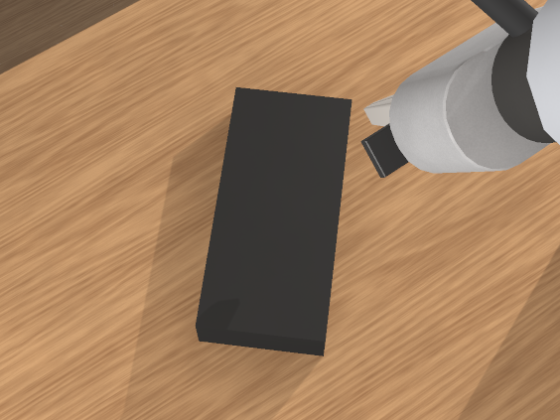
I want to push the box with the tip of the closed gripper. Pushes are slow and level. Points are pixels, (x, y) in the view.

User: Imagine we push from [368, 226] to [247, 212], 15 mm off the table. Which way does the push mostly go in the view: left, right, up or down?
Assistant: left

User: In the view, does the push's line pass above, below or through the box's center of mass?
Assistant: Through it

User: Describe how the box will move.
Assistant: It slides along with almost no turn.
